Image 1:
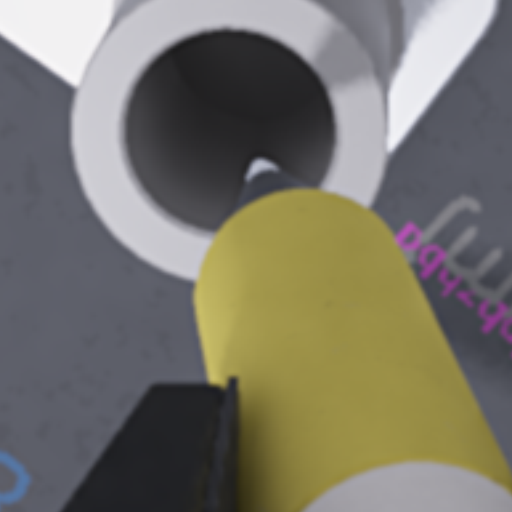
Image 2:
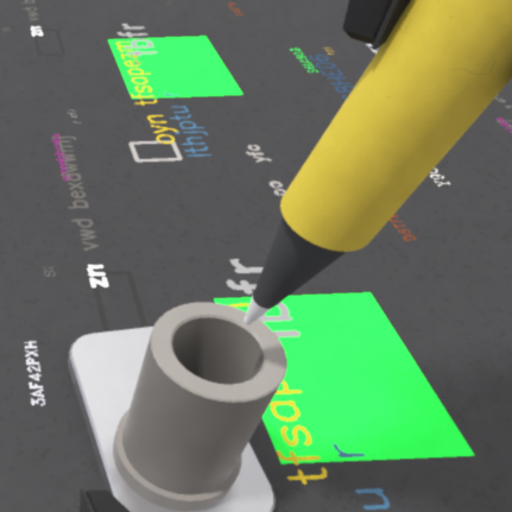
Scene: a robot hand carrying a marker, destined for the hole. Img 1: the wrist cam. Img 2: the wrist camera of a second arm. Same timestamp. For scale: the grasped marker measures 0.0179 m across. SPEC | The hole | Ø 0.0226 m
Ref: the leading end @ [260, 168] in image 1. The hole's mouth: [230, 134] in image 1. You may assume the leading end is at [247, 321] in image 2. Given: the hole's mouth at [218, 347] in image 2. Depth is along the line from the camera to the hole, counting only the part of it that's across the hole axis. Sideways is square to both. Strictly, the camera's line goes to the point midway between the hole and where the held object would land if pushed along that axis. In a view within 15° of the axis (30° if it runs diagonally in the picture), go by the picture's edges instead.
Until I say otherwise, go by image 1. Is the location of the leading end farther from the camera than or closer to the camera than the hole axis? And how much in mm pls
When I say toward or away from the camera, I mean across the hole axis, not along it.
Closer, 1.1 mm
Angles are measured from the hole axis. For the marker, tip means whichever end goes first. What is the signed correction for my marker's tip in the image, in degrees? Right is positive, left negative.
9°
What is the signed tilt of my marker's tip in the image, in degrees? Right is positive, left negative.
-9°
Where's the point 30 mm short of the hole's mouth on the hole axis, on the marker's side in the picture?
[205, 227]
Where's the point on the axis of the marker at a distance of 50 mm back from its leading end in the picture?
[327, 366]
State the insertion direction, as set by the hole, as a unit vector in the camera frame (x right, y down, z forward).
[0.00, -0.18, 0.98]
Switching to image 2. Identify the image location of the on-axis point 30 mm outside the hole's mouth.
[254, 258]
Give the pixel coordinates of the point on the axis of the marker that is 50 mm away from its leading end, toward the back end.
[375, 152]
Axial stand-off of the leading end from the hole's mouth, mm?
12.6 mm
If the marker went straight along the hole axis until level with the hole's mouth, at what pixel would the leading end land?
[232, 356]
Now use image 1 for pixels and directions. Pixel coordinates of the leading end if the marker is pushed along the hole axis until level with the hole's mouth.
[267, 132]
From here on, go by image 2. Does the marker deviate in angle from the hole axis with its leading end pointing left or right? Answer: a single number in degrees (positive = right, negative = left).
-9
